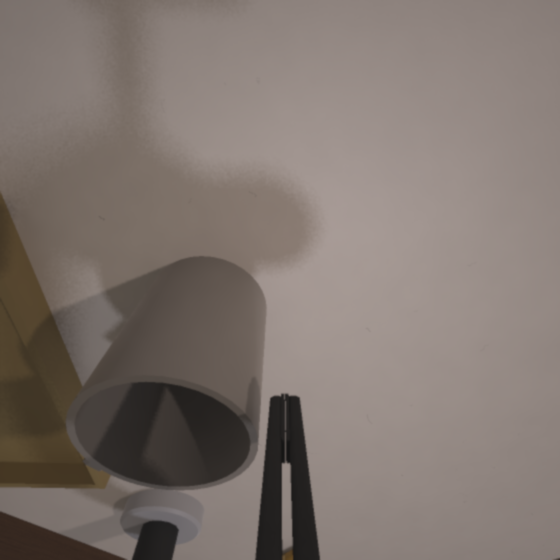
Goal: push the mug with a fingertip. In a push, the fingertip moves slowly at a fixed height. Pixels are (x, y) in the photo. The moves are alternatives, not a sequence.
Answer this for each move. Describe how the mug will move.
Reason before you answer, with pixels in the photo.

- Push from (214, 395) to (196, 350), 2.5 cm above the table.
Center of mass: (188, 355)
Looking along the push, its line passes 0.3 cm left of the center of mass.
That leaves almost no lever to turn it.
Answer: It slides along with almost no turn.

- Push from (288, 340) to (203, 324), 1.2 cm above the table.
Center of mass: (188, 355)
Looking along the push, its line passes 0.1 cm left of the center of mass.
That leaves almost no lever to turn it.
Answer: It slides along with almost no turn.

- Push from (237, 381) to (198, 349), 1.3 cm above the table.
Center of mass: (188, 355)
Looking along the push, its line passes 1.7 cm left of the center of mass.
Pushing on the left turns it clockwise.
Answer: It slides, and turns clockwise by about 15° (seen from above).
